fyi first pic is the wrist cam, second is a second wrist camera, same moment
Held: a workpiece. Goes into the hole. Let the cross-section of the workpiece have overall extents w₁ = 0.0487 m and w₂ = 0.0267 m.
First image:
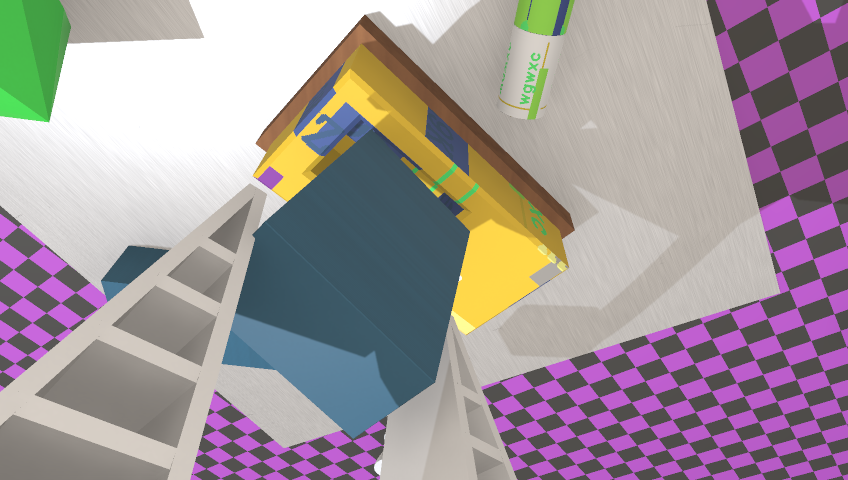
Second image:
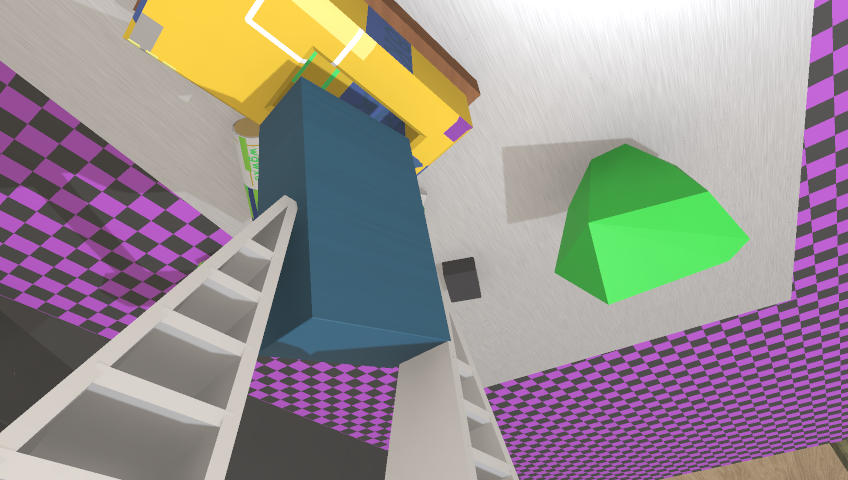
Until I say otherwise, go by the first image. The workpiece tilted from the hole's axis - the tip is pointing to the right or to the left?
right

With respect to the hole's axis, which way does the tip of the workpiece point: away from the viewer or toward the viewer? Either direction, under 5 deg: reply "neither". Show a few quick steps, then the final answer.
Tip at [395, 205]
50 mm back along its center line: [356, 268]
If it were straight, that would be at [379, 303]
The difference has a component of 25.9 px toward the viewer
At about 2.73 px/mm, that's 25.9 / 2.73 = 9.5 mm
Its rear end leans asin(9.5 / 50) = 11° that way, so its tip points away from the viewer
Answer: away
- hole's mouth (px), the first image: [388, 193]
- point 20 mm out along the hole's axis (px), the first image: [382, 225]
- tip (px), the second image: [338, 132]
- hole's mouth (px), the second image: [348, 123]
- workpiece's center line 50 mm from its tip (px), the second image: [349, 245]
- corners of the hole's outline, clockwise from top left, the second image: [314, 53], [419, 137], [375, 178], [271, 108]
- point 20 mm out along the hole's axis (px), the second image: [344, 154]
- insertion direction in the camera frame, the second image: [-0.05, -0.73, 0.69]
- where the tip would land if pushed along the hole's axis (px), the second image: [339, 122]
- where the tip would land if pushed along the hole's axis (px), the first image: [397, 194]
